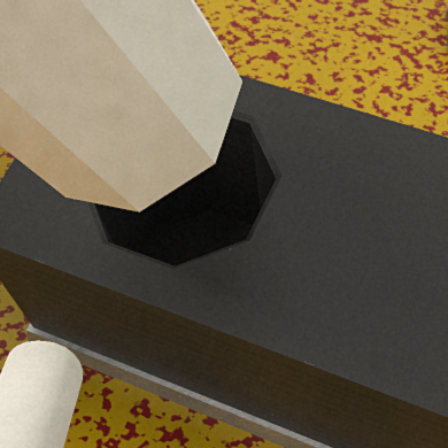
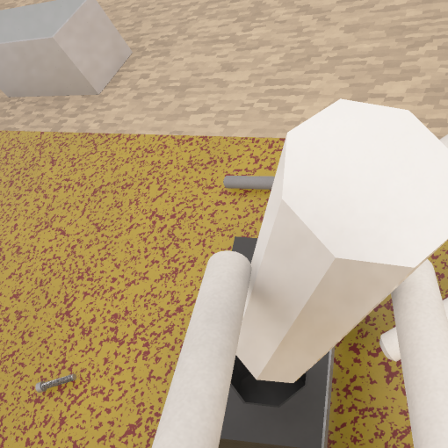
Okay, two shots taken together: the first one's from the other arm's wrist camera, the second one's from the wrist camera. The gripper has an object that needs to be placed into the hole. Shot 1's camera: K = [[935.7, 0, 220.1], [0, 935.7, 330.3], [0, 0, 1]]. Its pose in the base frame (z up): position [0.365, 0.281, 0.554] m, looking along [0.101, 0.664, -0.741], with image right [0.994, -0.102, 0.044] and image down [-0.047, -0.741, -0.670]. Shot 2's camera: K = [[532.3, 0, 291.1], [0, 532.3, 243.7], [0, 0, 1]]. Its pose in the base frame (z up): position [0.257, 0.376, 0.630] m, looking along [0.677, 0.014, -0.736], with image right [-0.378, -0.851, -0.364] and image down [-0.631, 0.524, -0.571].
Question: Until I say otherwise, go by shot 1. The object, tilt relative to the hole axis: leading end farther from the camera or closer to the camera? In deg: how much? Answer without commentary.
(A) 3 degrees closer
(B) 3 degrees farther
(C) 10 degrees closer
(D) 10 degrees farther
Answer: B
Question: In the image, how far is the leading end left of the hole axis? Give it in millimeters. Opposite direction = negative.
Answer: 3.7
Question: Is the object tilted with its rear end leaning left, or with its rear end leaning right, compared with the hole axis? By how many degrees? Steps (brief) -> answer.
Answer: Leading end at (135,108)
20 mm back along its center line: (70,35)
If it were straight, that would be at (107,14)
The difference has a component of 40.8 px left
At about 7.64 px/mm, that's 40.8 / 7.64 = 5.3 mm
Its rear end leans asin(5.3 / 20) = 15° that way, so its leading end points right
Answer: 15 degrees left
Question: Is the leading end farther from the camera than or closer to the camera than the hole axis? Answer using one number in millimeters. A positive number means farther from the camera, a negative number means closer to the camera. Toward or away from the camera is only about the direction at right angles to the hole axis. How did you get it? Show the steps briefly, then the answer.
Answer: Shot 1: leading end at (135,108), hole at (179,178)
Shot 2: leading end at (278,337), hole at (267,364)
Let g be the gap along the axis, d the offset away from shot 1's camera, and s the offset to the right in shot 1
s ≈ -3.7 mm
In shot 1 it looks 11.7 mm out along the axis: 0.56 g + 0.83 d + 0.02 s = 11.7
In shot 2 it looks 8.8 mm out along the axis: 0.39 g - 0.36 d + 0.85 s = 8.8
Solving: g = 26.9 mm, d = -4.0 mm
Answer: -4.0
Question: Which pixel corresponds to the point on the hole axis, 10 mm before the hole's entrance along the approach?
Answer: (170,145)
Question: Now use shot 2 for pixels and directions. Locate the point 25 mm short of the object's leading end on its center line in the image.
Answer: (289,318)
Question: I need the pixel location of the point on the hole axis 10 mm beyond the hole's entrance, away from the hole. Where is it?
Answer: (266,354)
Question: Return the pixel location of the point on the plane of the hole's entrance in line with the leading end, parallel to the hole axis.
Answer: (281,366)
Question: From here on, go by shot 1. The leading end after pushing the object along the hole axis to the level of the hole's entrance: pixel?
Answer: (164,202)
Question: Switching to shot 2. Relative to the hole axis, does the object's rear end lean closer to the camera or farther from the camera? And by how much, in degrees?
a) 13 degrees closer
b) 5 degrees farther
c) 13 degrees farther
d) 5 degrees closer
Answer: a
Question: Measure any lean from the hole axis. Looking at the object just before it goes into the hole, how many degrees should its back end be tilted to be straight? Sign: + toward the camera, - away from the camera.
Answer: -13°
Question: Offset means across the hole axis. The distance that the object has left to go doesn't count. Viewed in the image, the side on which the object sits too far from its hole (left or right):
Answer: Right
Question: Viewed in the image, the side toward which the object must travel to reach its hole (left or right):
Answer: Left
